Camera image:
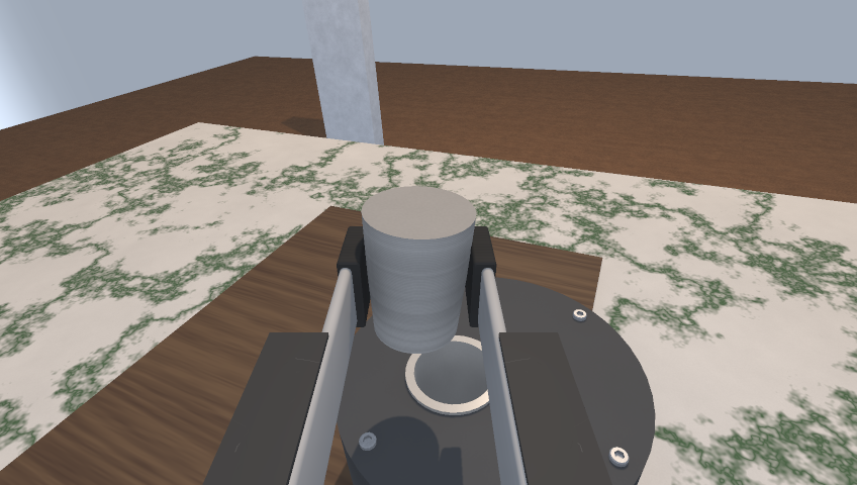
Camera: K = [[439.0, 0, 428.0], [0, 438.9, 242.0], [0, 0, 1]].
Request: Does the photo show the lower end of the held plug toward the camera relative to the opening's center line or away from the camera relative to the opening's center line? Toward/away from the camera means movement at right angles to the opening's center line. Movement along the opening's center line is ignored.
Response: toward
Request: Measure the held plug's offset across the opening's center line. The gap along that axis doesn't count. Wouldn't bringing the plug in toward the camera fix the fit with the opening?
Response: No
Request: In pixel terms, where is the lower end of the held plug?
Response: [415, 323]
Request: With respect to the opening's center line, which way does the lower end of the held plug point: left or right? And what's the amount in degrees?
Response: left, 4.9°
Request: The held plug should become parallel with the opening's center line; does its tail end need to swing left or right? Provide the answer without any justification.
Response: left
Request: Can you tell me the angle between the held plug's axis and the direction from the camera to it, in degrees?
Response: 48.0°
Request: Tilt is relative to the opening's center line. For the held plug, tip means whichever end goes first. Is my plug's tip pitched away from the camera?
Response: No.
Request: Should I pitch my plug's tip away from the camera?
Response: Yes.
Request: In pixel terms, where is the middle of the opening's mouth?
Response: [453, 370]
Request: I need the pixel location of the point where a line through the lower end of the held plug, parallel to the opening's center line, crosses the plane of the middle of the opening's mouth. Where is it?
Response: [421, 390]
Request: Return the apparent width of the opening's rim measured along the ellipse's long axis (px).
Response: 79 px
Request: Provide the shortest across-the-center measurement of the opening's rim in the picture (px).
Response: 63 px
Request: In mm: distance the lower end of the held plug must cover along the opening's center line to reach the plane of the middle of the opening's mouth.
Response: 36 mm
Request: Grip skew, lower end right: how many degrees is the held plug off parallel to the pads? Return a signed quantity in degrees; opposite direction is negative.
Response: -2.2
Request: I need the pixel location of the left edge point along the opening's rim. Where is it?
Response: [414, 372]
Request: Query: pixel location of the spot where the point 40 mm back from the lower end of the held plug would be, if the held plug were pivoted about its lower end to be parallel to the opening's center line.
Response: [407, 224]
